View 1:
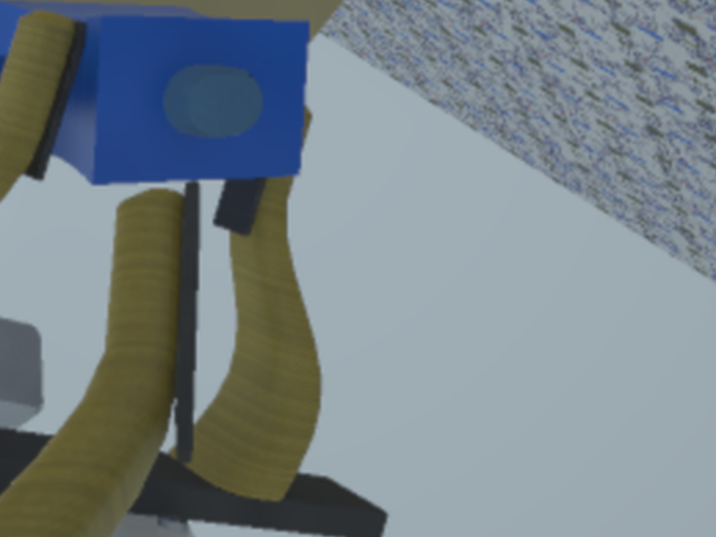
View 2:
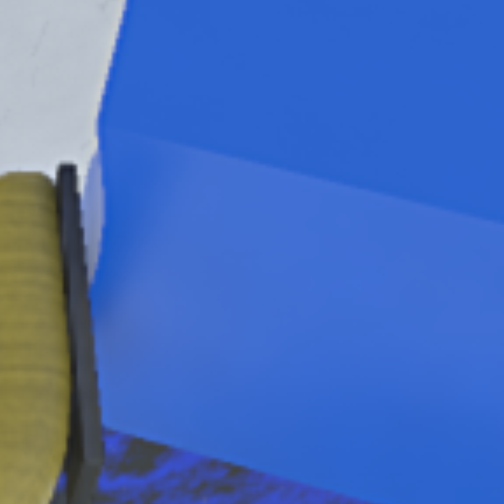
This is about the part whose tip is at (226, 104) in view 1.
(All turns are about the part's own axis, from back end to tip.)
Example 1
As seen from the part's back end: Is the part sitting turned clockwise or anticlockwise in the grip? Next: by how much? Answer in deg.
clockwise, 16°

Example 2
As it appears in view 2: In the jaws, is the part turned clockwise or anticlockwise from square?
clockwise

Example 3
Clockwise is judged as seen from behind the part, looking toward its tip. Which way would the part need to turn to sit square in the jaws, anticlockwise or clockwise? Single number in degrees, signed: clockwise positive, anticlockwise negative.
-16

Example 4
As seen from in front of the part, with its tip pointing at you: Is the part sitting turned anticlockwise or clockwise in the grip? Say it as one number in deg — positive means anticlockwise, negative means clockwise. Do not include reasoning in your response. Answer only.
16
